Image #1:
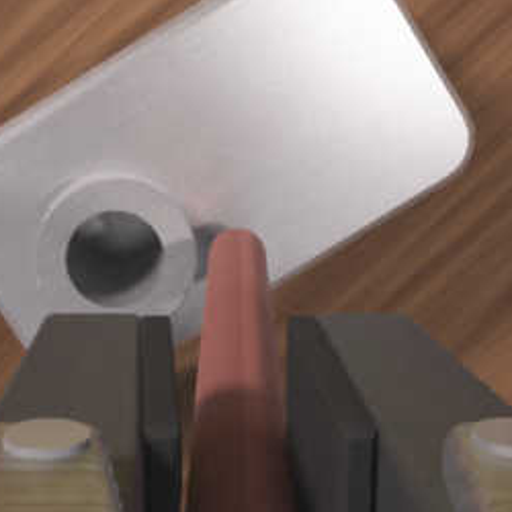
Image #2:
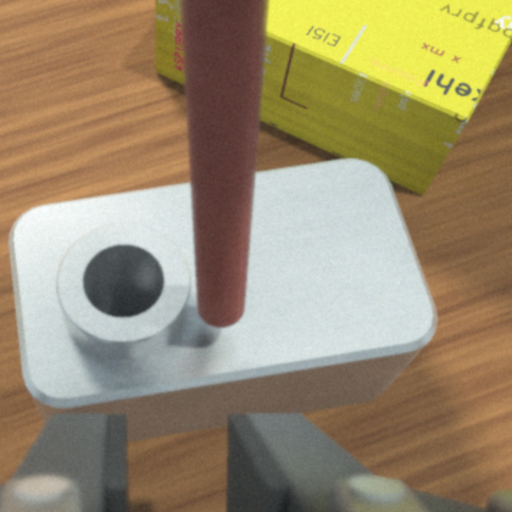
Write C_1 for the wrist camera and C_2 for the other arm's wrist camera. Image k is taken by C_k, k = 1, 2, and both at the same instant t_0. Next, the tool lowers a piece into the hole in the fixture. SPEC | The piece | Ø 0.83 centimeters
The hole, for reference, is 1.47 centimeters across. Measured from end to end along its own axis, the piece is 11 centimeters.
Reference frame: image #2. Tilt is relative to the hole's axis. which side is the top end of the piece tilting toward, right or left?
left
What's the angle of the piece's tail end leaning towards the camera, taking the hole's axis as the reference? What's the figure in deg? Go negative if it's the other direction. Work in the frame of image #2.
-1
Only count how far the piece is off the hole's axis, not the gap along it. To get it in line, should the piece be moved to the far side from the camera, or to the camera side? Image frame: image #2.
To the far side from the camera, 5 mm.
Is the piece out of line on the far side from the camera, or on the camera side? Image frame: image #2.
On the camera side, 5 mm.
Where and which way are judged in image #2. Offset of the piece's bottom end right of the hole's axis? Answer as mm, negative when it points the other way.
17
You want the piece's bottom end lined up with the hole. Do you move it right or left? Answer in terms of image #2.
Left
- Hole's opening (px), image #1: (115, 259)
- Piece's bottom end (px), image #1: (237, 255)
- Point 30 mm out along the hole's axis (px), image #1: (111, 311)
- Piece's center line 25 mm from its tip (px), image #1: (238, 297)
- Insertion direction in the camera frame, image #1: [-0.01, -0.12, 0.99]
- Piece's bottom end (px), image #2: (220, 306)
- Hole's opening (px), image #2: (123, 280)
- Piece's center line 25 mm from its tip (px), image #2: (221, 230)
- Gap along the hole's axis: 2 mm
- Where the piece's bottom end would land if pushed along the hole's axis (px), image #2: (220, 310)
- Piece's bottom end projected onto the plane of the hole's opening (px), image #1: (236, 252)
